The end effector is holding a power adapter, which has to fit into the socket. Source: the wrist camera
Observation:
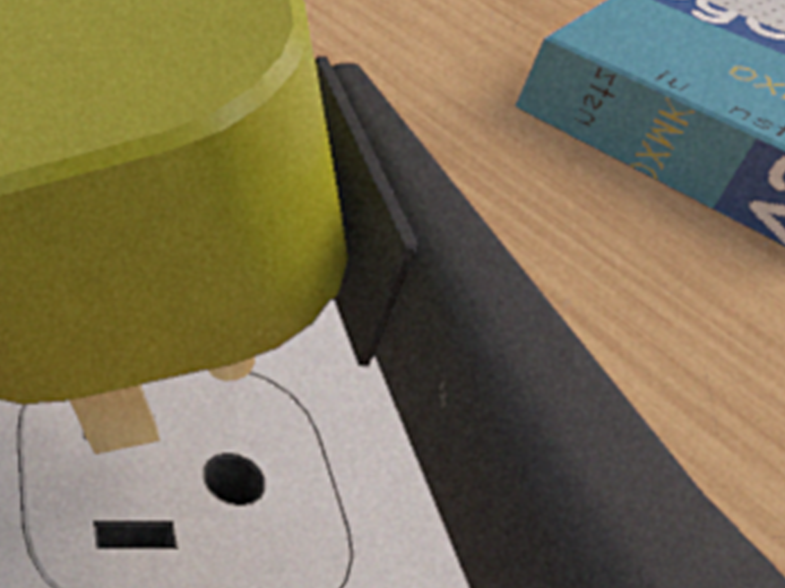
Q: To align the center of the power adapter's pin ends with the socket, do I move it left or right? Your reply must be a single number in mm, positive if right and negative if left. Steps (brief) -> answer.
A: Lower end at (170, 377), socket at (176, 478)
Gap along the axis ≈ 12.7 mm
Pushed straight in, it lands at (154, 455)
Its miss has a component of 27.3 px left
Scale that way ≈ 9.99 px/mm
Offset = 27.3 / 9.99 = 2.7 mm
Answer: 2.7
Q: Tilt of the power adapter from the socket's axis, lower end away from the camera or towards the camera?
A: away
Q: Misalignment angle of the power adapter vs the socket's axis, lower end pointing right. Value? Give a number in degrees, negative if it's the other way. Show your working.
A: Lower end at (170, 377)
30 mm back along its center line: (90, 154)
If it were straight, that would be at (221, 134)
The difference has a component of 122.4 px left
At about 12.8 px/mm, that's 122.4 / 12.8 = 9.6 mm
Its upper end leans asin(9.6 / 30) = 19° that way, so its lower end points right
Answer: 19
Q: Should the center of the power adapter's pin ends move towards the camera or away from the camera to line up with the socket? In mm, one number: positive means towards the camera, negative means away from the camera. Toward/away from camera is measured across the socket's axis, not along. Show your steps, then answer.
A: Lower end at (170, 377), socket at (176, 478)
Gap along the axis ≈ 12.7 mm
Pushed straight in, it lands at (154, 455)
Its miss has a component of 16.6 px away from the camera
Scale that way ≈ 8.01 px/mm
Offset = 16.6 / 8.01 = 2.1 mm
Answer: 2.1
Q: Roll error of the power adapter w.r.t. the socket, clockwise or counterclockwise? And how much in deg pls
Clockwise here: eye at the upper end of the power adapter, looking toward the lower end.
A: 0 degrees
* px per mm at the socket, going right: 10.1
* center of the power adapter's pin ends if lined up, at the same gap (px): (195, 401)
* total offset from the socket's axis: 3.4 mm
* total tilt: 20 degrees
